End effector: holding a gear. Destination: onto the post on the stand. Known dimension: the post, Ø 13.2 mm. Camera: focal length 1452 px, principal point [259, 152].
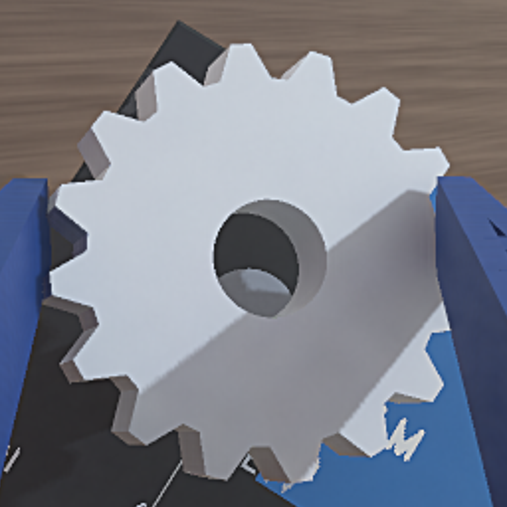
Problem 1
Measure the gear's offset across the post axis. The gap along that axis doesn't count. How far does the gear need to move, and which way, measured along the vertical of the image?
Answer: 5 mm toward the bottom
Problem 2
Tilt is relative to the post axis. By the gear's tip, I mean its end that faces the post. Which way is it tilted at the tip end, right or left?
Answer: left
